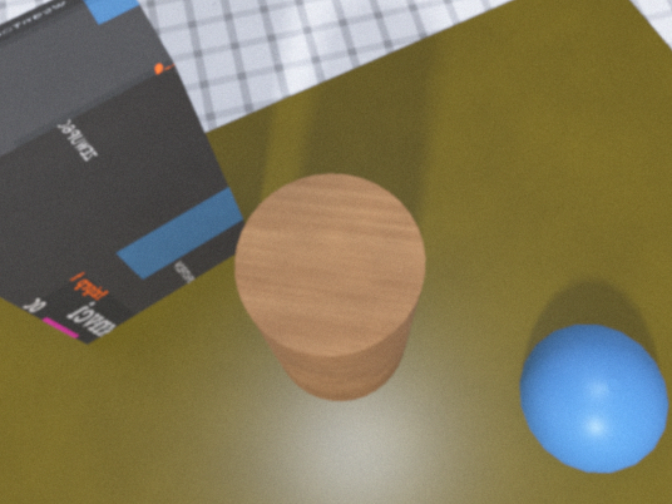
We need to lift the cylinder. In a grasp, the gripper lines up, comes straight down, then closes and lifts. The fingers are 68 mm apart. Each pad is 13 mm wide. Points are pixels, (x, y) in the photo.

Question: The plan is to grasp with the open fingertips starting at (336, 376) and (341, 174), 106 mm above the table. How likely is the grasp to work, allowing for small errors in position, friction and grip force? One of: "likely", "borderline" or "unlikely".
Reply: borderline
